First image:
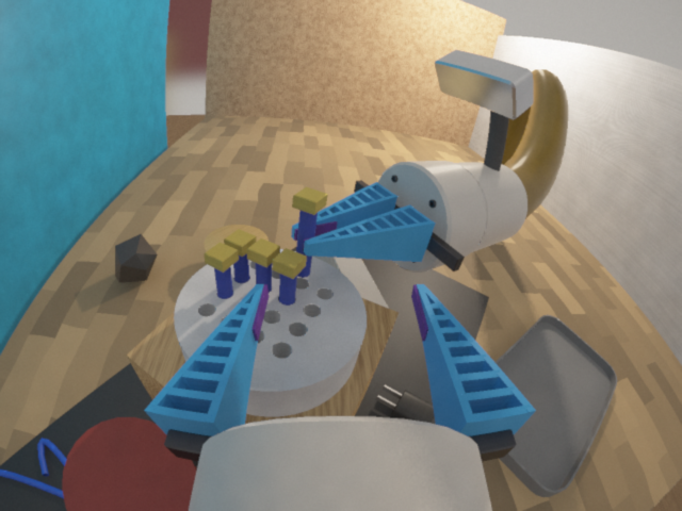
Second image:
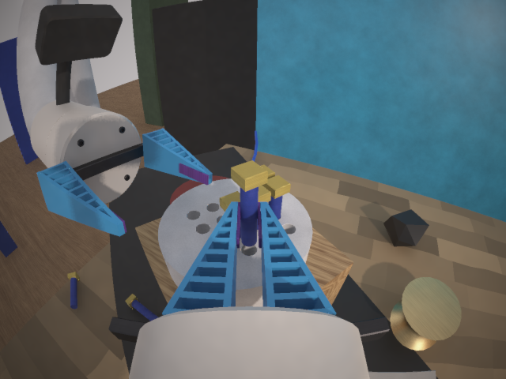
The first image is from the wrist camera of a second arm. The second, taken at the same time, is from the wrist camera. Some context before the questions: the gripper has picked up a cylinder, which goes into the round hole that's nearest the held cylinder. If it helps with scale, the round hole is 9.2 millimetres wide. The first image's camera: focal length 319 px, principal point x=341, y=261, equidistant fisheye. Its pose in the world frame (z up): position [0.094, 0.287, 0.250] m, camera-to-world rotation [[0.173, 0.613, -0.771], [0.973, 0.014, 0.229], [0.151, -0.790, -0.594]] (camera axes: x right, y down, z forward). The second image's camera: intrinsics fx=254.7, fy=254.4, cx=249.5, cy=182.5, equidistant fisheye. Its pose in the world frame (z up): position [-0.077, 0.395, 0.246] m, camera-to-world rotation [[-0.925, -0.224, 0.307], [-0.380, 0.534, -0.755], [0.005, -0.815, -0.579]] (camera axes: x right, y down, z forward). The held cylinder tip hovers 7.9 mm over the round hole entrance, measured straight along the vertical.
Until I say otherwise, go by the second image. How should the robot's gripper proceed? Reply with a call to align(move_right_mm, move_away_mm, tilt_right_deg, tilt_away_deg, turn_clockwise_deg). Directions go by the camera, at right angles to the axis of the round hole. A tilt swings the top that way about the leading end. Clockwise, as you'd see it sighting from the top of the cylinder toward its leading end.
align(0.0, 0.2, 0, 0, 0)

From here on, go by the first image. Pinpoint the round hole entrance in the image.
x=301, y=283

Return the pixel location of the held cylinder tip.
x=302, y=272

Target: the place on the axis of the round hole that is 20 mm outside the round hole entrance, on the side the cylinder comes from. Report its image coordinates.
x=303, y=254

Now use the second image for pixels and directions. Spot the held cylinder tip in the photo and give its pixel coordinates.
x=249, y=240

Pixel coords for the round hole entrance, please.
x=249, y=249

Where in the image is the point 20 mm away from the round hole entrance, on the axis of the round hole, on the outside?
x=249, y=225

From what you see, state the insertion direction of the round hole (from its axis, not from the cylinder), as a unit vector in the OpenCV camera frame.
[-0.01, 0.82, 0.58]

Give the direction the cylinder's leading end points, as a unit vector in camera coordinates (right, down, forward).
[0.00, 0.82, 0.58]

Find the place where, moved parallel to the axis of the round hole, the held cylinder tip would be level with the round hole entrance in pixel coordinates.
x=249, y=249

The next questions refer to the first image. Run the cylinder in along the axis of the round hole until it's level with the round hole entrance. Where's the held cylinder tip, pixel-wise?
x=301, y=283
